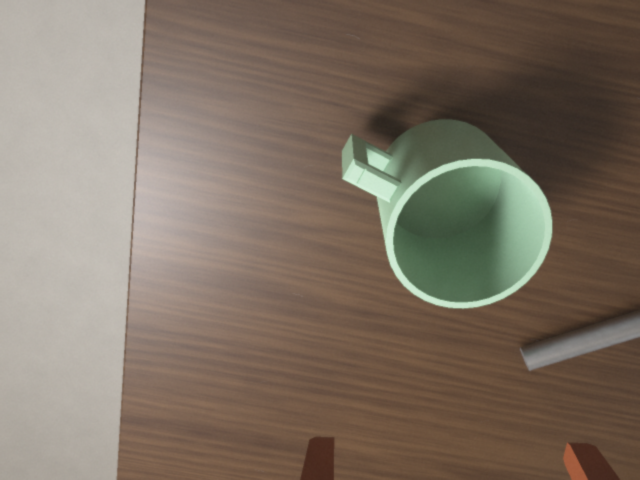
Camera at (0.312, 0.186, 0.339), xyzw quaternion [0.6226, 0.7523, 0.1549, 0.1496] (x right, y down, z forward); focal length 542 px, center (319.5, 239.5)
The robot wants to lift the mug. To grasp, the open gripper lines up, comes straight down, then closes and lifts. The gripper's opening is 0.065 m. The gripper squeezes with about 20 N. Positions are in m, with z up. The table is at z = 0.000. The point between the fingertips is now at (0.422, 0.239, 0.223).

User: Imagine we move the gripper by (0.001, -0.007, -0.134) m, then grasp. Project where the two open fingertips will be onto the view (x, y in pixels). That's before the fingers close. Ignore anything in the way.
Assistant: (322, 242) and (450, 244)

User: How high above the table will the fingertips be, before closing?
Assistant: 0.089 m

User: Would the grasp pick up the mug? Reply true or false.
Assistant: false

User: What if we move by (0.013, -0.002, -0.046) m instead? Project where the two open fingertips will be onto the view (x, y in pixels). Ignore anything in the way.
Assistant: (323, 374) and (500, 377)

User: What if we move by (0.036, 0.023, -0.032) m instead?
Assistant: (378, 461) and (557, 466)

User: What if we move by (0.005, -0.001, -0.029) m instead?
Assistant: (328, 391) and (523, 395)

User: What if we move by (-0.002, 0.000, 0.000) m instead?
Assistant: (335, 440) and (567, 445)

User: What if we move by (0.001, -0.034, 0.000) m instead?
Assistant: (214, 427) and (446, 432)
